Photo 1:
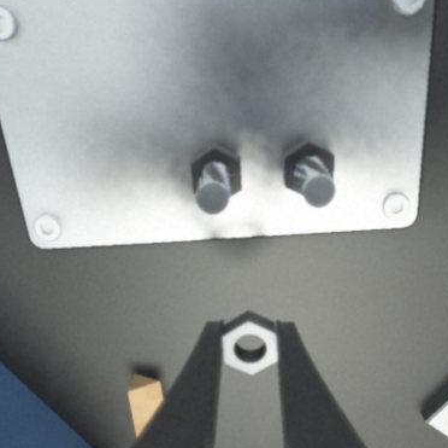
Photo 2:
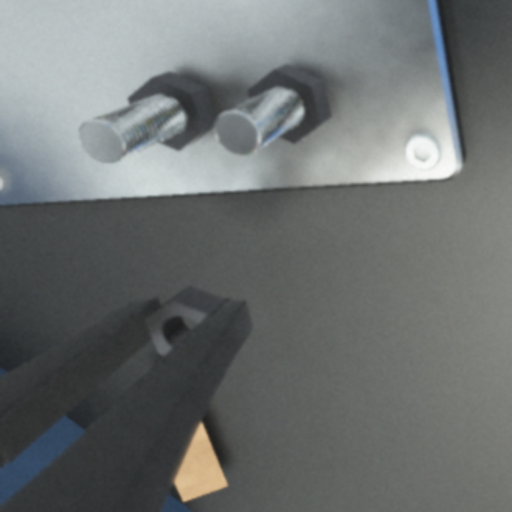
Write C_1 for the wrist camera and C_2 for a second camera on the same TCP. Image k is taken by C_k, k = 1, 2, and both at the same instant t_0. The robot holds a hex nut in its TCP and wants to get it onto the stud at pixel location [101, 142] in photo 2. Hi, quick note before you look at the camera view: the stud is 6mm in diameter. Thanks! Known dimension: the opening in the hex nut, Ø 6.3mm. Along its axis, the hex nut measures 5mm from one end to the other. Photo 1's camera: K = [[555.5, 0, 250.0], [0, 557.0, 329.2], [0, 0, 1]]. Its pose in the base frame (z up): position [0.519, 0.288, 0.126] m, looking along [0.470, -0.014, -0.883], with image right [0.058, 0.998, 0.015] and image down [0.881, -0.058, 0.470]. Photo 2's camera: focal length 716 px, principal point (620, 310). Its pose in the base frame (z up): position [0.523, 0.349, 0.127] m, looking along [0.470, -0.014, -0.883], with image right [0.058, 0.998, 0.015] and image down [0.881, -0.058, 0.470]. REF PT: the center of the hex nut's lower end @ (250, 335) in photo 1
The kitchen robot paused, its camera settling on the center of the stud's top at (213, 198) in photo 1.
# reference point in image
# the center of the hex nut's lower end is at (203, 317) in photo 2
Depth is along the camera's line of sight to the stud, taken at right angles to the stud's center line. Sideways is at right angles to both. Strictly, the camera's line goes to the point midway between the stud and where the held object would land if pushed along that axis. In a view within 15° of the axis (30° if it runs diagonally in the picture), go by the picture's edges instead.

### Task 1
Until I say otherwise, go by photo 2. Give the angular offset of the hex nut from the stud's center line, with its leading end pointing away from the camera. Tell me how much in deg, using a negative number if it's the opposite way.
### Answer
-1
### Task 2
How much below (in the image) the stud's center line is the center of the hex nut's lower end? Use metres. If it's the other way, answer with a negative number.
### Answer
0.0257
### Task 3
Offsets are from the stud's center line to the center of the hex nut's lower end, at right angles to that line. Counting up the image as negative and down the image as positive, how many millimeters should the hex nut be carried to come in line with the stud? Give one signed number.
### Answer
-25.7 mm
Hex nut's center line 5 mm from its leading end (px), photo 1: (250, 348)
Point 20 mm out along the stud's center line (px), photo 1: (206, 237)
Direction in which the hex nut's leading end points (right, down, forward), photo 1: [0.00, -0.47, 0.88]
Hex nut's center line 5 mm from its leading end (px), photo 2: (185, 334)
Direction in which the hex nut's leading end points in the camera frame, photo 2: [0.00, -0.47, 0.88]
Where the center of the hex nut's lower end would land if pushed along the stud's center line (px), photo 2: (204, 317)
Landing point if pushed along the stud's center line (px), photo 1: (250, 335)
